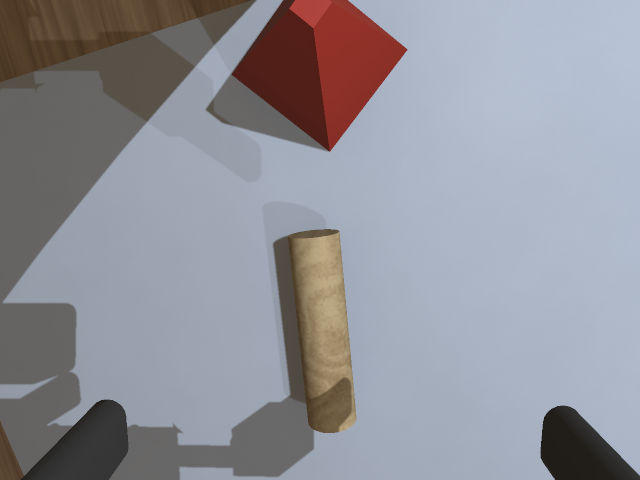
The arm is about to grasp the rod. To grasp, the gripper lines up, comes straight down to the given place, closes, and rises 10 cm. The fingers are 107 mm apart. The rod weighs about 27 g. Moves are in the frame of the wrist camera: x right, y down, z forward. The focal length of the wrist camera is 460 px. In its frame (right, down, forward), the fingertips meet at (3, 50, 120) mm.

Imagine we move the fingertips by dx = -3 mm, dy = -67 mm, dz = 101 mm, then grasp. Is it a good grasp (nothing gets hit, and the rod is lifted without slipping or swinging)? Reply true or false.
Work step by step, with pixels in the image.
Open fingertips: (208, 204) and (432, 204)
Their height above the table: 7 mm
Way in: clear.
Between the pads: nothing. They close 3 mm to the side of it.
Answer: false

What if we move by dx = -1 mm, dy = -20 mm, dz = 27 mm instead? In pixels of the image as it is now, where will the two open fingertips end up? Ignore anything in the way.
(161, 331) and (496, 334)

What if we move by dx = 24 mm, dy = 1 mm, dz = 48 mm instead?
(247, 379) and (541, 382)

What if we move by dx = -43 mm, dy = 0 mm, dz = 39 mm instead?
(52, 382) and (359, 386)
